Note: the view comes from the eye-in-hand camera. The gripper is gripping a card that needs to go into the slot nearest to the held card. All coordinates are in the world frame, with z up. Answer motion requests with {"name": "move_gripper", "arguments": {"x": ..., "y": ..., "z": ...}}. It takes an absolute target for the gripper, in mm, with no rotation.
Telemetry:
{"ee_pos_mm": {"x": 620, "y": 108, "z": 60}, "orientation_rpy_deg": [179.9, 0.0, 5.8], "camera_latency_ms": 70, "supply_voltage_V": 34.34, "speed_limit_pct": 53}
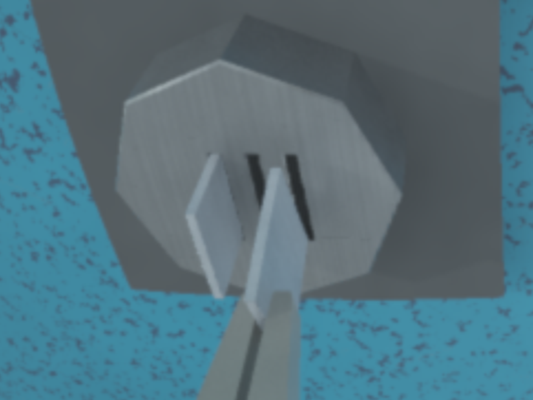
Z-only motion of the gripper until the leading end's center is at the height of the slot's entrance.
{"name": "move_gripper", "arguments": {"x": 620, "y": 108, "z": 56}}
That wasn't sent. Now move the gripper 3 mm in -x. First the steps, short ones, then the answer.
Now at {"x": 620, "y": 108, "z": 60}
Move by {"x": -3, "y": 0, "z": 0}
x: 620 - 3 = 617
y: 108 + 0 = 108
z: 60 + 0 = 60
Answer: {"name": "move_gripper", "arguments": {"x": 617, "y": 108, "z": 60}}
